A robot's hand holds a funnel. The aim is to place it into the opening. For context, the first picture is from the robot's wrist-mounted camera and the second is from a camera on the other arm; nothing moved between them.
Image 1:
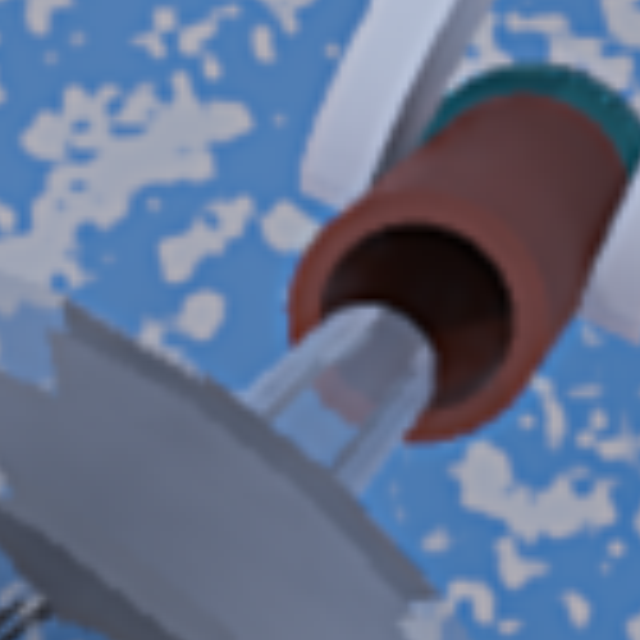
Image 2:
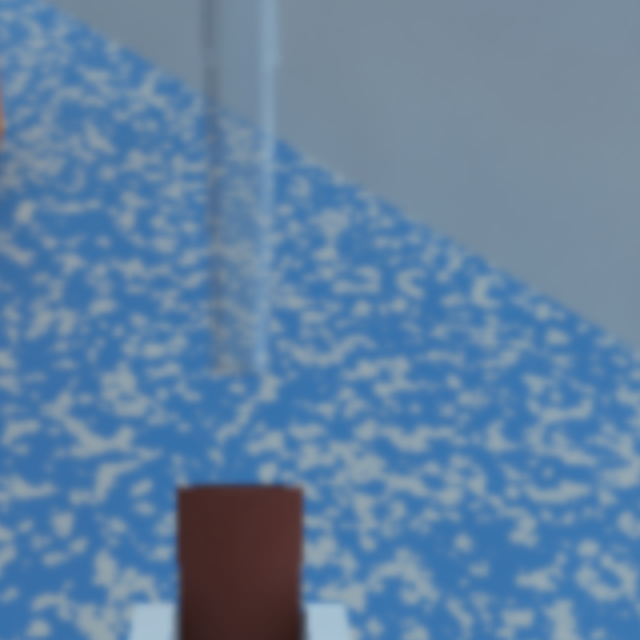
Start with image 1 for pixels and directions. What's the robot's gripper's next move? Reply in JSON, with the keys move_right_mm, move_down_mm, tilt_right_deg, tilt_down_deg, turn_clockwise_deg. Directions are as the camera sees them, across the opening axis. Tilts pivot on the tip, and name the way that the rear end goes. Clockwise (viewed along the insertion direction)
{"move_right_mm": 0.0, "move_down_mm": 0.0, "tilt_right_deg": 0, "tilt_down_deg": 0, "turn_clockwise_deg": 0}
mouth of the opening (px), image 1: (417, 317)
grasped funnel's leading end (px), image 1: (368, 371)
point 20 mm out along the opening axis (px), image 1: (325, 418)
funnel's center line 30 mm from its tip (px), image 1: (191, 566)
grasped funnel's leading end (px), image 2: (240, 373)
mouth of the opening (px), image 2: (239, 486)
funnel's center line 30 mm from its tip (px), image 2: (240, 50)
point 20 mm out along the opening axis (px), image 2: (239, 284)
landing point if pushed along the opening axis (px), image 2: (240, 486)
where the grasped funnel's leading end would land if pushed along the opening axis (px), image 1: (417, 317)

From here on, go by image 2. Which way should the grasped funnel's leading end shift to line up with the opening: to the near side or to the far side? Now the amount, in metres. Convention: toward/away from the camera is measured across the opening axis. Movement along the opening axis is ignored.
0.0000 m

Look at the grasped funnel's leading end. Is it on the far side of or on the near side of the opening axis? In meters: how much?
0.0000 m
